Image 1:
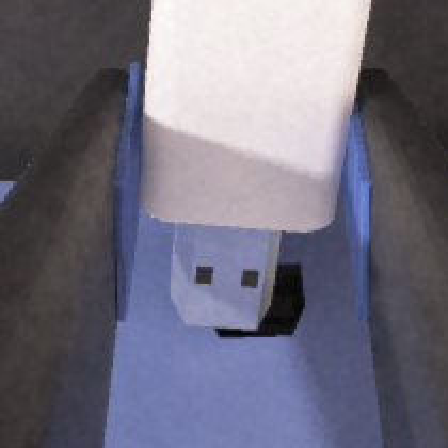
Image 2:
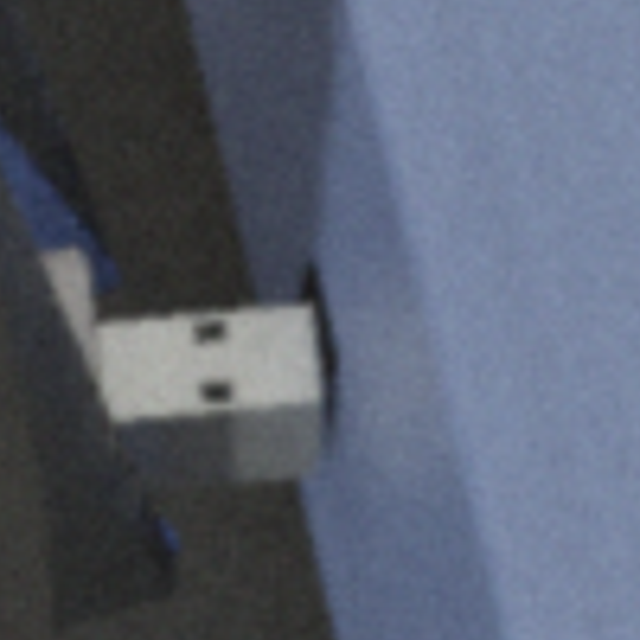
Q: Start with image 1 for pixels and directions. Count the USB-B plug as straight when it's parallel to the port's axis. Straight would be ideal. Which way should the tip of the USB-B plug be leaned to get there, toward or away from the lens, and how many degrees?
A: Away from the lens, 4°
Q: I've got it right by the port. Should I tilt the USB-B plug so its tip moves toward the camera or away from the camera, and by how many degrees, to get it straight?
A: Tip away from the camera, 4°
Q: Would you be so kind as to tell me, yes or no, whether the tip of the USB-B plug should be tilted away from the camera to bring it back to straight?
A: Yes
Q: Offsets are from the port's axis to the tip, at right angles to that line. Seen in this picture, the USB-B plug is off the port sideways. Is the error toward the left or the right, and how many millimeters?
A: Toward the left, 2.7 mm
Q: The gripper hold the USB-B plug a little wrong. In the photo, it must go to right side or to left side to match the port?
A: Right side
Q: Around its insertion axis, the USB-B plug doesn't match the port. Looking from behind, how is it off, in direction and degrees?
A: Clockwise by 3°
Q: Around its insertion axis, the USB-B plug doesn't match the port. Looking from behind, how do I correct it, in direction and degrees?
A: Counter-clockwise by 3°
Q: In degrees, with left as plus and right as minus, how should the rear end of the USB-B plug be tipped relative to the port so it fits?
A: +6°
